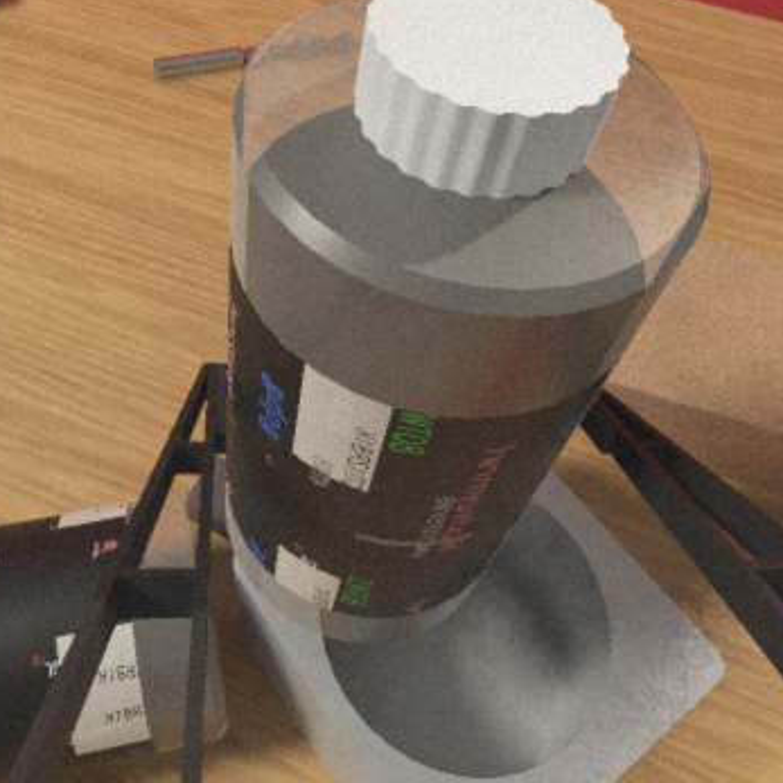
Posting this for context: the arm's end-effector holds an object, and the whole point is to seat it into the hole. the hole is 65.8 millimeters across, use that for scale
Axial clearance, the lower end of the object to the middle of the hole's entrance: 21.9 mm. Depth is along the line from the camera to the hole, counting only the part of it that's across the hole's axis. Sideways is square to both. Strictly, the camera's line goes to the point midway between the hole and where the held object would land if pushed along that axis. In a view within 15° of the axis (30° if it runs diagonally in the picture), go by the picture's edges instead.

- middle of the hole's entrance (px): [463, 610]
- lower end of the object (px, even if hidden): [357, 505]
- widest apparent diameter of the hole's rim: 316 px
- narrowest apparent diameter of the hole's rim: 277 px
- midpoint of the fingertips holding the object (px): [391, 374]
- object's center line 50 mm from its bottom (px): [392, 386]
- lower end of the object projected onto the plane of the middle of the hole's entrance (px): [351, 541]
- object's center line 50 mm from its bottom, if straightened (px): [377, 393]
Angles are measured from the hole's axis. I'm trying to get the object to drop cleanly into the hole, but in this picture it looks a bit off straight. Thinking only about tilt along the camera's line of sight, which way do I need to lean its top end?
Toward the camera
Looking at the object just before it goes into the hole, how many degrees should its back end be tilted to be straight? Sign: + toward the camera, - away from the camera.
+3°
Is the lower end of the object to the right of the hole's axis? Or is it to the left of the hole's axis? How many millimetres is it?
left, 29.1 mm
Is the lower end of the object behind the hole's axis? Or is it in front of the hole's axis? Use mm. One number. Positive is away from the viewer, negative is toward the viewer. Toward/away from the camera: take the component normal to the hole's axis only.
+4.4
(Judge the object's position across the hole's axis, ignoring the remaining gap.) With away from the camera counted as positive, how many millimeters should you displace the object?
-4.4 mm
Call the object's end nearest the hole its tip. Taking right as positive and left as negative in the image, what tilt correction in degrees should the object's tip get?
2°
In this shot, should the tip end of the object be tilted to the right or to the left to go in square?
It should be tilted to the right.
